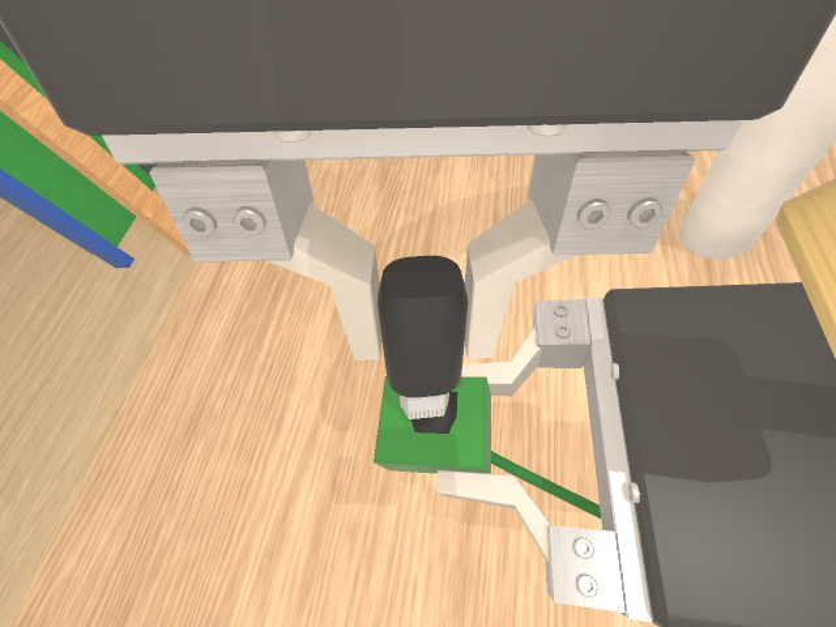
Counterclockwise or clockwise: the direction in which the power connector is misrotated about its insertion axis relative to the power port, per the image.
counterclockwise

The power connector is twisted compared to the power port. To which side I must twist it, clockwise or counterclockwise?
Clockwise

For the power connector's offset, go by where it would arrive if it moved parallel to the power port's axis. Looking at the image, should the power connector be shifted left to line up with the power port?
No

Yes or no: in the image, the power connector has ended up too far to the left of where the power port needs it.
Yes

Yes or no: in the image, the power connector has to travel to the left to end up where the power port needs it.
No

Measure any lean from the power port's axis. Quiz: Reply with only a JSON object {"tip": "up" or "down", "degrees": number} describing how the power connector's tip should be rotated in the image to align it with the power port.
{"tip": "up", "degrees": 16}

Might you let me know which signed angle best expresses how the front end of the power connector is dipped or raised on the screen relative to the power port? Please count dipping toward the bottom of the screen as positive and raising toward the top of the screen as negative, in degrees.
+16°

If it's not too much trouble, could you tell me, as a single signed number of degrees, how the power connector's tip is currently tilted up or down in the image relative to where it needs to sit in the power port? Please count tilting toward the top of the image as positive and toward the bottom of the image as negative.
-16°

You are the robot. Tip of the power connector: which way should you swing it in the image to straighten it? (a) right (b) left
a

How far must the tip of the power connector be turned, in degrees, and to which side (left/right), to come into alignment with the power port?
12 degrees, right

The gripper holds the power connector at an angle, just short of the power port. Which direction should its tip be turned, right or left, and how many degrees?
Right, 12 degrees

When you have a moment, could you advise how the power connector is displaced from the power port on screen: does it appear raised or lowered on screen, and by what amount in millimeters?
Raised, 1.3 mm

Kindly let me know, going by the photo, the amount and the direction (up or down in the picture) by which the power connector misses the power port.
Up, 1.3 mm
